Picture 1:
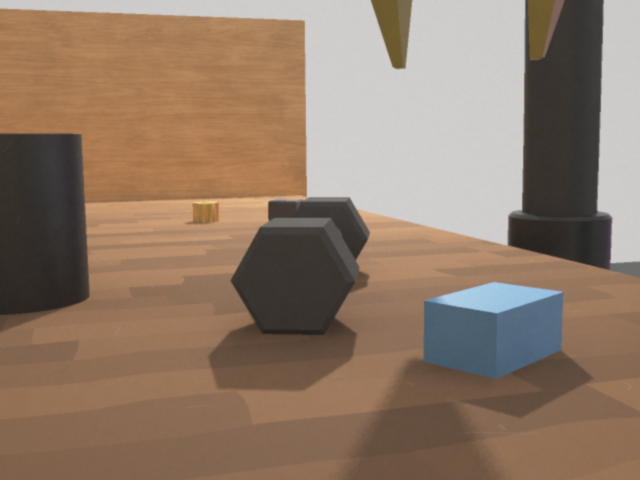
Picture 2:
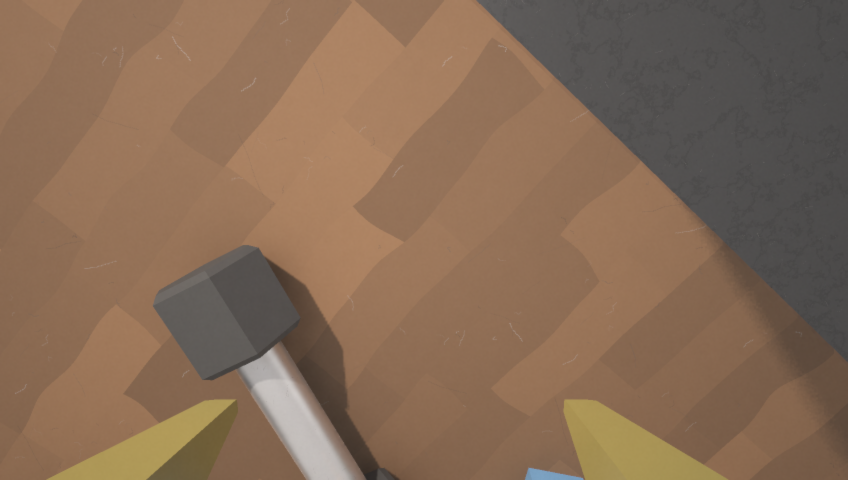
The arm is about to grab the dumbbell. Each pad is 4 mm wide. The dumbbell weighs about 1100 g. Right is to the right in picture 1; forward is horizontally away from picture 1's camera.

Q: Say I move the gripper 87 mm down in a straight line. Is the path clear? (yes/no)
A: yes
